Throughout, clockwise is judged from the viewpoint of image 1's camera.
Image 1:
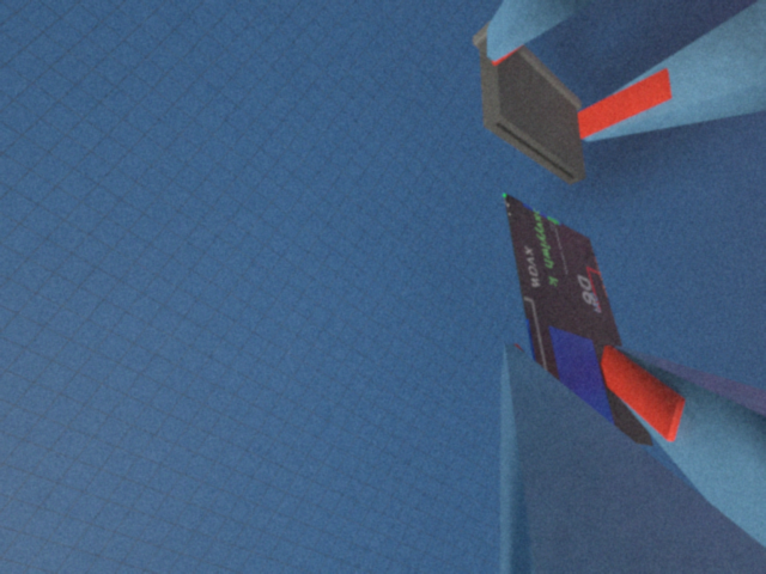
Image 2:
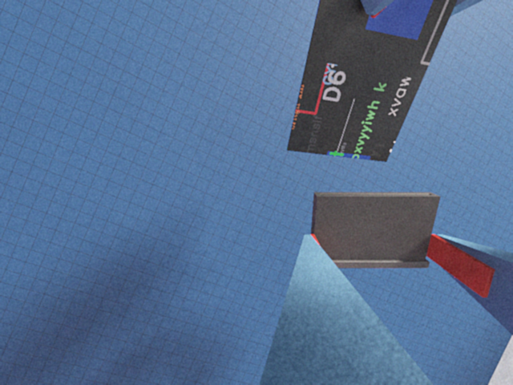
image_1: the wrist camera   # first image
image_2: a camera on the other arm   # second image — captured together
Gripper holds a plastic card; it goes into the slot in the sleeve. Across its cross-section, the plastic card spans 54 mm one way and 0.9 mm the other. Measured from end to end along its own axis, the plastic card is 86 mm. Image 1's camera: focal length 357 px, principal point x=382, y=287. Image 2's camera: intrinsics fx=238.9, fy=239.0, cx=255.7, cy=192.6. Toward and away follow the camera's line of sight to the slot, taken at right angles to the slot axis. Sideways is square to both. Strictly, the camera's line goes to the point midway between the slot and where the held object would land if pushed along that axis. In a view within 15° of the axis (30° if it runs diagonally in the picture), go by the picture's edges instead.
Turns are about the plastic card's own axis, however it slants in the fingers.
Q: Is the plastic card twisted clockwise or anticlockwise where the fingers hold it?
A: Clockwise
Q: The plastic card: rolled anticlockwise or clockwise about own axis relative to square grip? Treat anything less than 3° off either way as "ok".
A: Clockwise
